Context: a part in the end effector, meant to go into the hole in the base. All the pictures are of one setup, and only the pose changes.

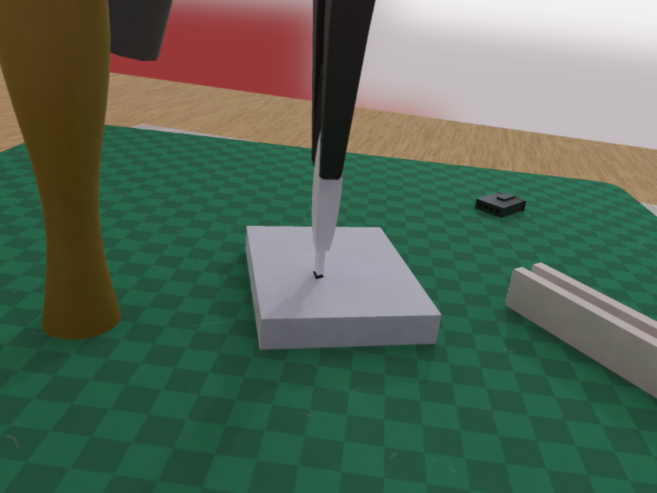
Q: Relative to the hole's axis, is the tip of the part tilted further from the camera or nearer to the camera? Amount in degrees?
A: 0°
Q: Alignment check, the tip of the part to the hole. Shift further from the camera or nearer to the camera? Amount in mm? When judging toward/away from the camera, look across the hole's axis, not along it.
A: 0.0 mm
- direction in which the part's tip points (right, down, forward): [-0.09, 0.91, 0.41]

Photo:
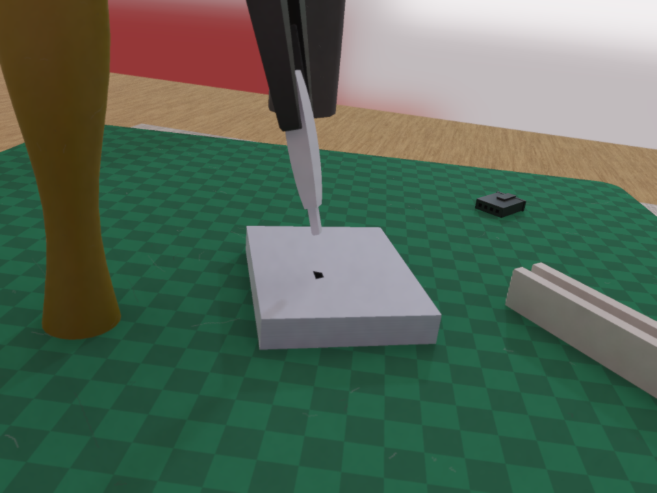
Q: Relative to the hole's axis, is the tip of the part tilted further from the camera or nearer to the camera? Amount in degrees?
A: 9° nearer
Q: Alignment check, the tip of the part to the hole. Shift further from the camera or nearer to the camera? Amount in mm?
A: 5.4 mm nearer
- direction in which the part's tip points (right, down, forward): [0.15, 0.95, 0.27]

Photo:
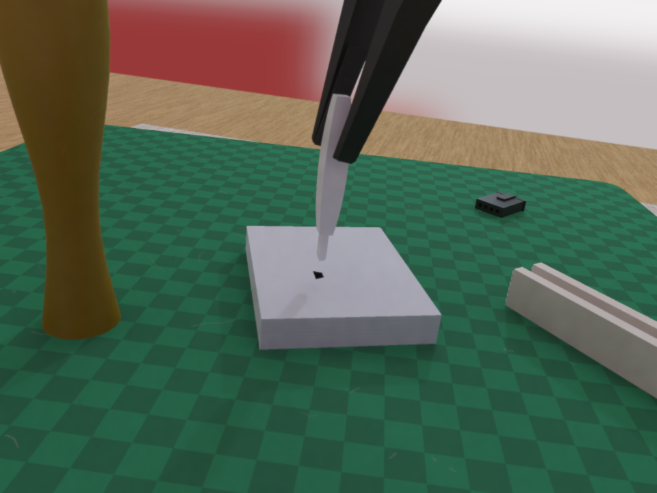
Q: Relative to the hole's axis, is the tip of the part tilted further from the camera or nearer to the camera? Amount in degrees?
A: 4° nearer
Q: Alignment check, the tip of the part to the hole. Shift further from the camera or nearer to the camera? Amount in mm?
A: 2.4 mm further
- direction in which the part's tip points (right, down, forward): [-0.12, 0.93, 0.35]

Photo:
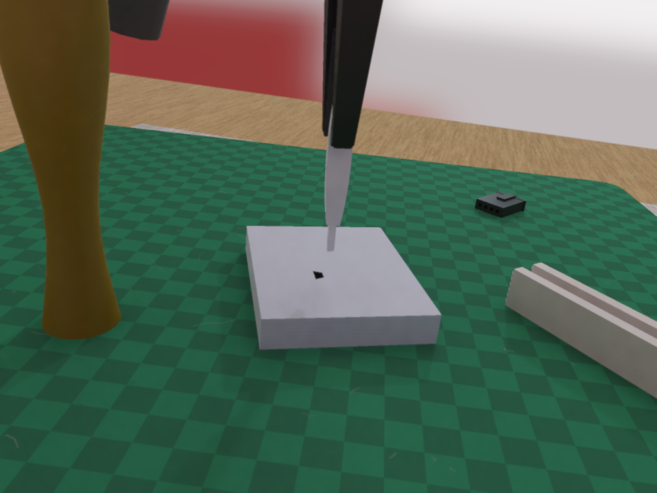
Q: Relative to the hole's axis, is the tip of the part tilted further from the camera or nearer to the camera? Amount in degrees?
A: 2° nearer
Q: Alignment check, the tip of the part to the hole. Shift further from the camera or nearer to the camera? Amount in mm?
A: 4.2 mm further
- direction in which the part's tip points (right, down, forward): [-0.08, 0.92, 0.38]

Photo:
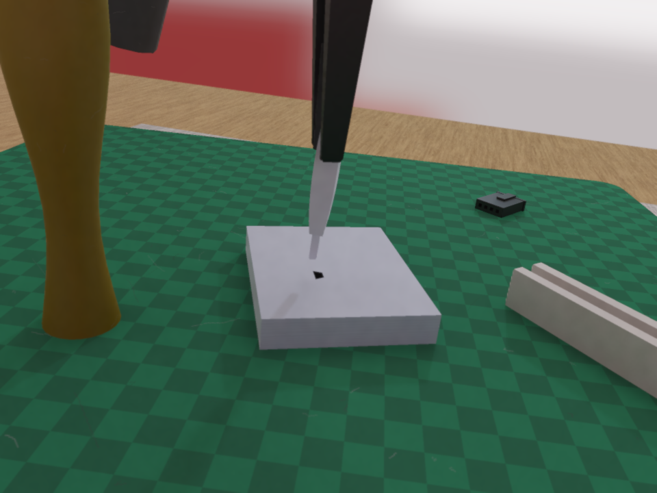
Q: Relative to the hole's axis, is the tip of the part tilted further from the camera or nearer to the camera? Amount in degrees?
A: 2° further
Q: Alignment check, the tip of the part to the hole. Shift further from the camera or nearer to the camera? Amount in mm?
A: 1.9 mm further
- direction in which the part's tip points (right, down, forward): [-0.15, 0.88, 0.44]

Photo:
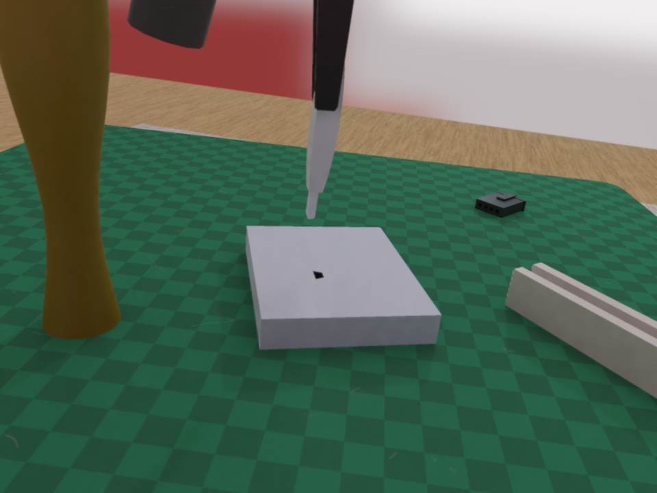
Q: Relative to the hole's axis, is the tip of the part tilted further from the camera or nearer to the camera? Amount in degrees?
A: 1° nearer
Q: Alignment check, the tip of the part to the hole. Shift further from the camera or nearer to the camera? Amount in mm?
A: 1.5 mm further
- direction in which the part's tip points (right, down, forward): [-0.15, 0.91, 0.39]

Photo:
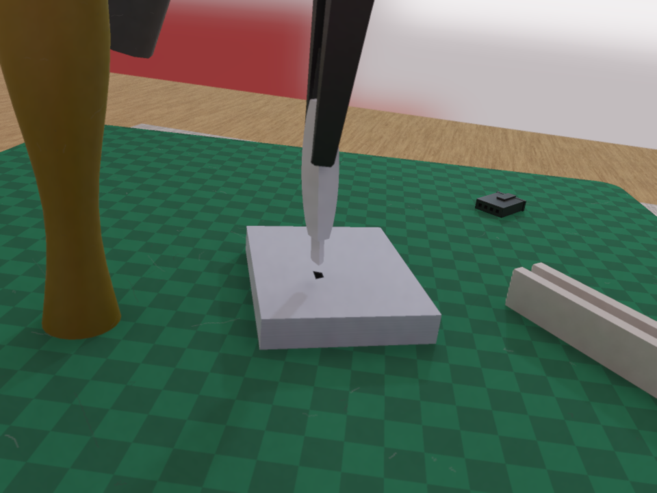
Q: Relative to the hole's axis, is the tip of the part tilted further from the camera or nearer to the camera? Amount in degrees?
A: 2° further
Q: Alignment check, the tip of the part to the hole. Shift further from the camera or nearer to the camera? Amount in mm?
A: 3.6 mm further
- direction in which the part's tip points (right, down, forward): [-0.03, 0.90, 0.45]

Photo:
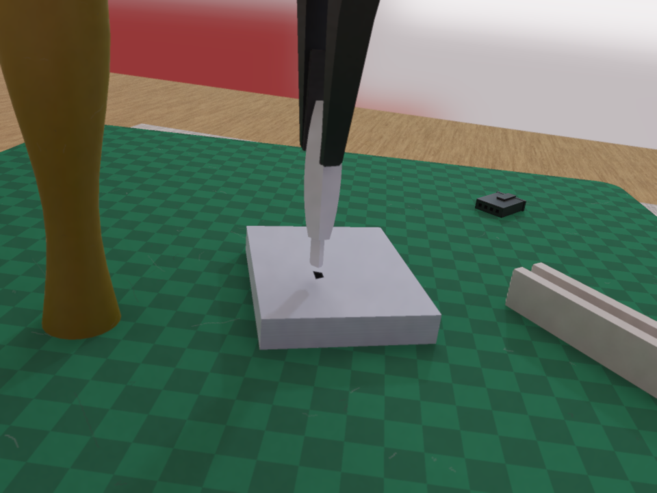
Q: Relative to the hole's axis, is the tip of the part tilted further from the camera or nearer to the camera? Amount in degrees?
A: 12° nearer
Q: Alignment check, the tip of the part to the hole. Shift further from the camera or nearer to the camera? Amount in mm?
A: 4.3 mm further
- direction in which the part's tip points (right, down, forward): [-0.07, 0.97, 0.21]
